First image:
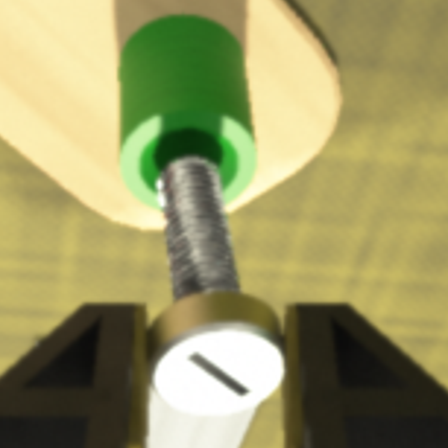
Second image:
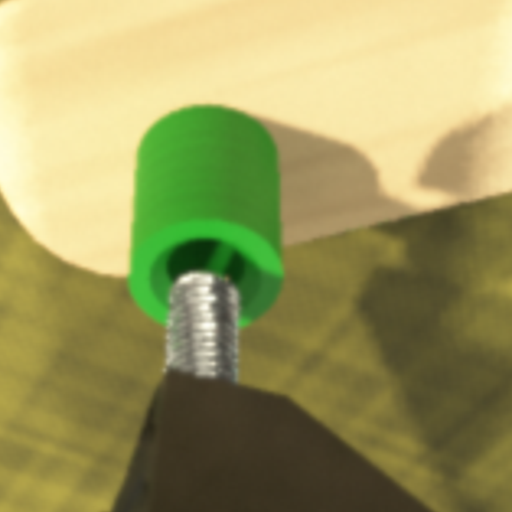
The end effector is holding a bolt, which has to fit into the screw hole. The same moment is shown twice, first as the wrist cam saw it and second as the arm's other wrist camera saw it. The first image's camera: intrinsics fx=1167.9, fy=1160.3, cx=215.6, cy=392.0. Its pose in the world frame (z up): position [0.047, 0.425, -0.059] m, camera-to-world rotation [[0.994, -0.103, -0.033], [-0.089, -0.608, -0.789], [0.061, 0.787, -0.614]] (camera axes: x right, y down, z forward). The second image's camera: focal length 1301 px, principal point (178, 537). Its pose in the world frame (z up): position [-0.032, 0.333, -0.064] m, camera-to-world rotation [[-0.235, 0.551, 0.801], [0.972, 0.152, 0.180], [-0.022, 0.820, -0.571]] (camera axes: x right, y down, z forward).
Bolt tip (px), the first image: (189, 180)
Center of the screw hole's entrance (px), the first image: (188, 165)
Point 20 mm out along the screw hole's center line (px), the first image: (200, 323)
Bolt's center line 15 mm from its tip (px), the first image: (207, 296)
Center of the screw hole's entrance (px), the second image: (205, 279)
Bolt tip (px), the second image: (204, 295)
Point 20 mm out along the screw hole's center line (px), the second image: (202, 466)
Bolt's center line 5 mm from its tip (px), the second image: (202, 341)
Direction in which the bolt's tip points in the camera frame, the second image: [0.04, -0.85, 0.53]
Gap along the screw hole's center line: 2 mm
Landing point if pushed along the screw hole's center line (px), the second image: (204, 278)
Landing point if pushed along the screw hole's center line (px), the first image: (188, 166)
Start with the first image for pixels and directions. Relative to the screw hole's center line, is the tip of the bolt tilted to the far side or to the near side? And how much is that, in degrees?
0°
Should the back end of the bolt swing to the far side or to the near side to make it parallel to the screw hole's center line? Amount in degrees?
0°
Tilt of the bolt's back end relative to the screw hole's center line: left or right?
Right
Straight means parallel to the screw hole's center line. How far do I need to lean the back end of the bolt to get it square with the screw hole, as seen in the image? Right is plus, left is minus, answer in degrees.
-3°
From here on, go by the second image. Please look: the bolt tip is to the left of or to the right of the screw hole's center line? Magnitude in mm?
0 mm
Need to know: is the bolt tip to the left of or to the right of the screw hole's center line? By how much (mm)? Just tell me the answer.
0 mm
